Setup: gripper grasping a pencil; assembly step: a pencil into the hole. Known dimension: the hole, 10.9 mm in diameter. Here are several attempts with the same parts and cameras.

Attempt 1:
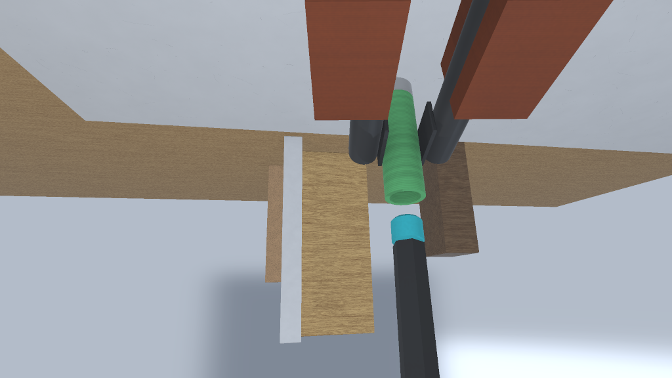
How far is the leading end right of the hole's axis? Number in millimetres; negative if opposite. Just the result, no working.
-0.4
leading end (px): (406, 219)

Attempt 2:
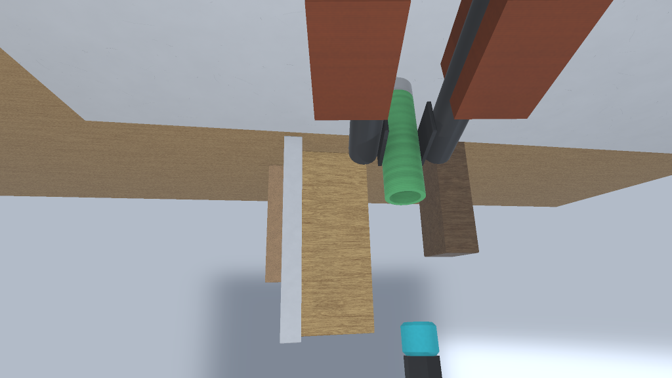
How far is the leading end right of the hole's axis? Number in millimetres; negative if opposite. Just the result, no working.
0.0
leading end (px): (417, 322)

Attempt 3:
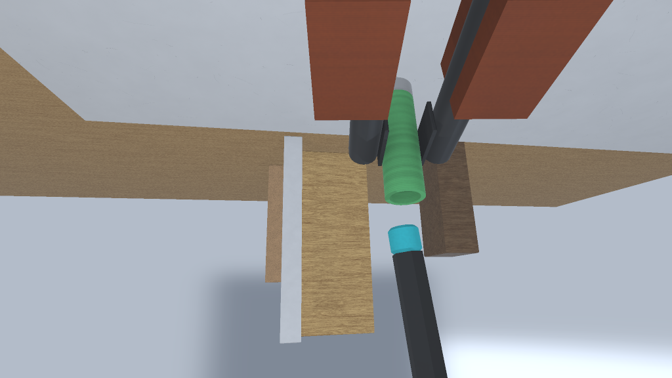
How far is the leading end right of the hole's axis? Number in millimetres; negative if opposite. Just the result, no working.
-1.9
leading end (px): (402, 227)

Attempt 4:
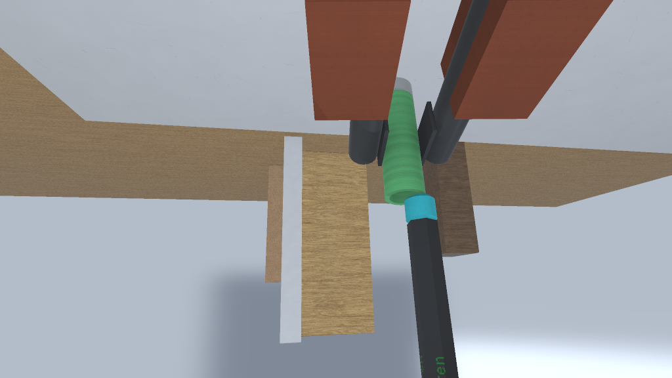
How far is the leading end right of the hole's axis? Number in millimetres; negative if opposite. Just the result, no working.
+4.7
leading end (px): (419, 198)

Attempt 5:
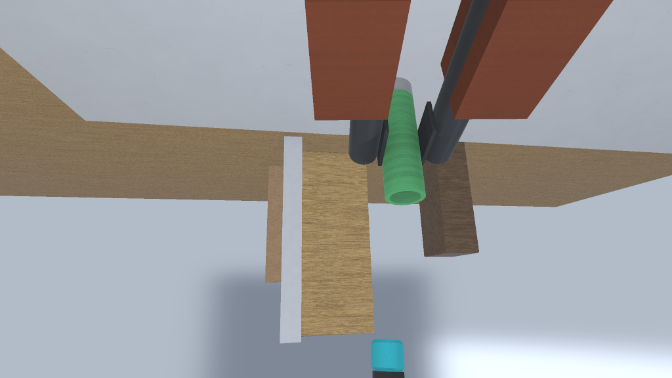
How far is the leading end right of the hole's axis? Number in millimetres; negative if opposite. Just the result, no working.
-9.9
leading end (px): (386, 340)

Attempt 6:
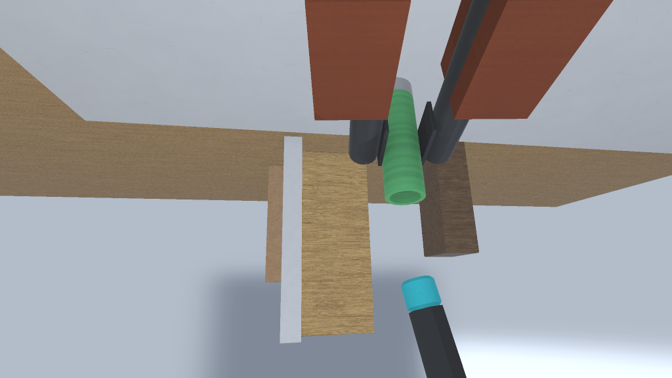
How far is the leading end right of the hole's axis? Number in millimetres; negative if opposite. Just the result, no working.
+0.8
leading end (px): (416, 279)

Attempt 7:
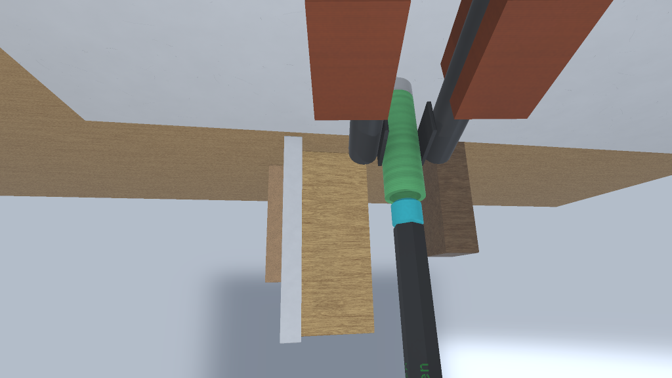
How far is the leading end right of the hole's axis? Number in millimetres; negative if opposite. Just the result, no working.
0.0
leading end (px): (405, 202)
